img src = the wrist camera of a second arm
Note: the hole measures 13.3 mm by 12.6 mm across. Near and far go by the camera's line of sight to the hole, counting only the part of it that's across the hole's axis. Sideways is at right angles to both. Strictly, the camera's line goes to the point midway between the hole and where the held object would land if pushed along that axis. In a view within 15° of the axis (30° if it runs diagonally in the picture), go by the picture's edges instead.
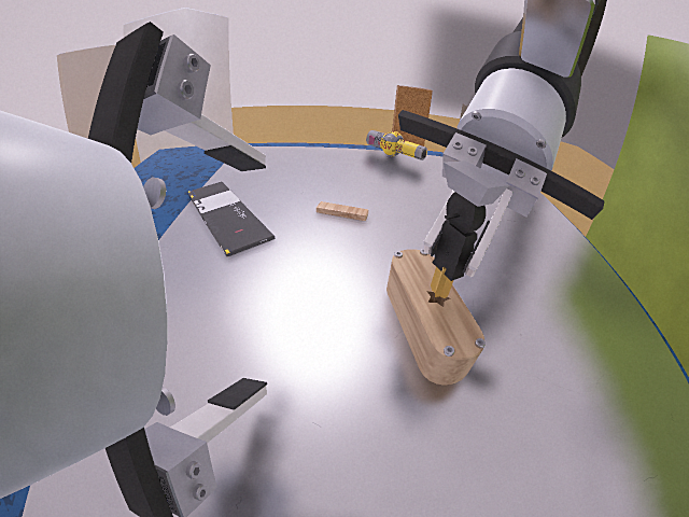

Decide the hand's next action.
Roll the held component 14° clockwise, as seen from its rear end. Then push it straight in.
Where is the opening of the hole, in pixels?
[437, 297]
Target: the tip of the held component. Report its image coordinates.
[439, 293]
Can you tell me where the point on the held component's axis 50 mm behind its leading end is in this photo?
[468, 203]
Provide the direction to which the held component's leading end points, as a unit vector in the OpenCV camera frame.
[-0.06, 0.80, 0.60]
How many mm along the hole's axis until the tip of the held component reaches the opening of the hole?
2.9 mm
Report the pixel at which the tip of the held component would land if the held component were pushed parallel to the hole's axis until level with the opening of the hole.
[437, 297]
